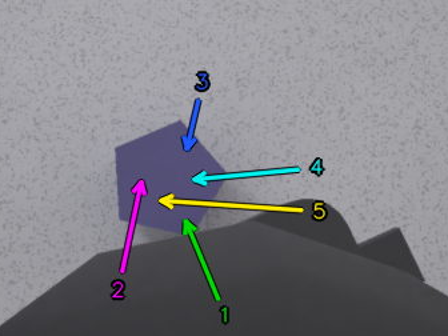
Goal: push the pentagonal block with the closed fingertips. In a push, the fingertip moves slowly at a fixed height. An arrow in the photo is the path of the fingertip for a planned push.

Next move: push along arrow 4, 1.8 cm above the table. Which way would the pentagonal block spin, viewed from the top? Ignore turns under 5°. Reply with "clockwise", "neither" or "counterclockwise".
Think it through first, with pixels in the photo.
The push goes from (298, 169) to (194, 179).
In the photo, it goes mostly left.
The center of mass is at (169, 181).
The push's line passes through the center of mass.
Pushing left, through the center of mass, slides it with almost no turn.
Answer: neither
